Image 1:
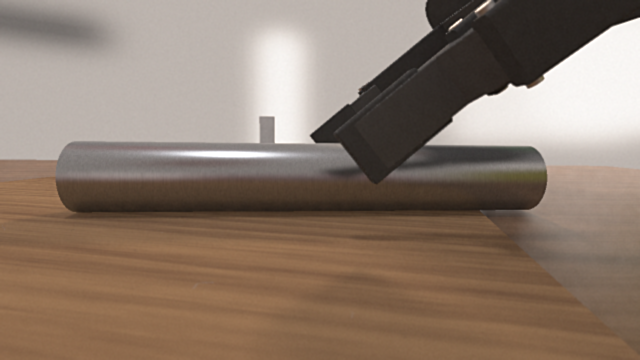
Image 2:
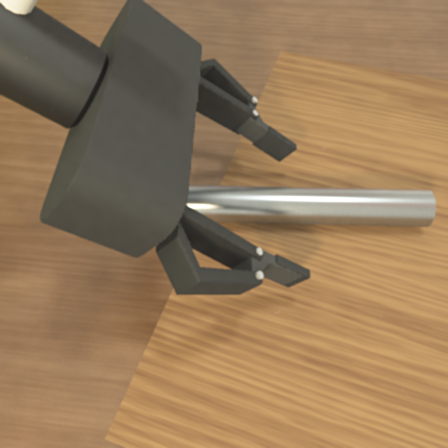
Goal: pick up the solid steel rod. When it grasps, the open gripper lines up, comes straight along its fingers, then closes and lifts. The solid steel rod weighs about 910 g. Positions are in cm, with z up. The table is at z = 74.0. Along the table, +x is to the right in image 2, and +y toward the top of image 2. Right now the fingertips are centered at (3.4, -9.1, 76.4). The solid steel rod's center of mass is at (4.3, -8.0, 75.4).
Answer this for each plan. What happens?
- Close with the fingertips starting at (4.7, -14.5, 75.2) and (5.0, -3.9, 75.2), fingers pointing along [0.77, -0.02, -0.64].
It's held firmly, and lifts cleanly.
